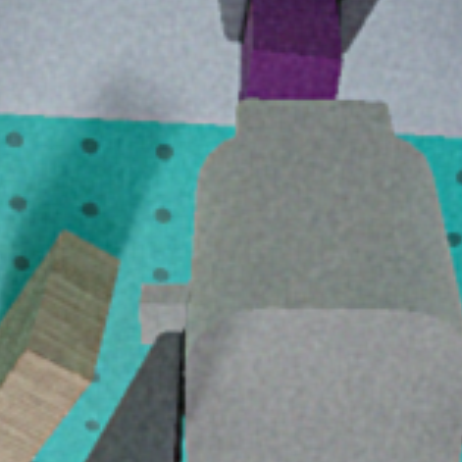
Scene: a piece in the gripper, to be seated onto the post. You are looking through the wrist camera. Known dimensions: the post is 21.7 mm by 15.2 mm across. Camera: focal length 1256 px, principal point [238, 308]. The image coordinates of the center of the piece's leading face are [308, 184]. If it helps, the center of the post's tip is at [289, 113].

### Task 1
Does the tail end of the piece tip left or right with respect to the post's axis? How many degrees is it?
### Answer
0 degrees
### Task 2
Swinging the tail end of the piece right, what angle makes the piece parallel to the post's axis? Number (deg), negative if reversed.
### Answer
0
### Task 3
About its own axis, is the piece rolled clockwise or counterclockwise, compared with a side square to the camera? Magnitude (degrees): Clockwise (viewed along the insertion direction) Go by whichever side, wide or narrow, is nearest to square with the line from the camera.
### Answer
Clockwise, 6 degrees
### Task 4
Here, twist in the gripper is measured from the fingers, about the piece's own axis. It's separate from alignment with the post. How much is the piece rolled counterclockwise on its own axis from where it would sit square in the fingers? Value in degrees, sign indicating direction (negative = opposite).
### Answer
0
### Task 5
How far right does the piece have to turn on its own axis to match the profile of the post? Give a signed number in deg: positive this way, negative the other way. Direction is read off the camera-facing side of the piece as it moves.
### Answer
+6
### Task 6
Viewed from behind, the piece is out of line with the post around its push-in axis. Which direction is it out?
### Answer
Counterclockwise
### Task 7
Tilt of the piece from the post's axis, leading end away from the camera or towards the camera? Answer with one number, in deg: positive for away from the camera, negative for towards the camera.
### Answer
0
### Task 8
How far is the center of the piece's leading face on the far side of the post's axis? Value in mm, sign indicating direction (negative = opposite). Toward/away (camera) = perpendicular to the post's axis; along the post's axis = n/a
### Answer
+1.1
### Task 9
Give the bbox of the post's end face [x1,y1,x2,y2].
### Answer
[237, 50, 343, 172]
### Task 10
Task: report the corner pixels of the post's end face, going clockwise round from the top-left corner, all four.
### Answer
[252, 50], [343, 59], [323, 172], [237, 163]
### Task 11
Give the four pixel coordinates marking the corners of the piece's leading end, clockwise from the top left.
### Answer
[235, 98], [390, 100], [375, 262], [233, 260]
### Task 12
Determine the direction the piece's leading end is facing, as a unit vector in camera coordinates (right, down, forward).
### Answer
[0.01, -0.61, 0.80]
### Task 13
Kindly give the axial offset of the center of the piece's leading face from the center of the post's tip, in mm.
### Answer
21.4 mm
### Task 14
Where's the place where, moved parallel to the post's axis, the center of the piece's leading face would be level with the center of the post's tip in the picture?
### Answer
[303, 118]
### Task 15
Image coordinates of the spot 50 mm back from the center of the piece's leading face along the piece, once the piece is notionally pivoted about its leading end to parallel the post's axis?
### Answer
[323, 394]
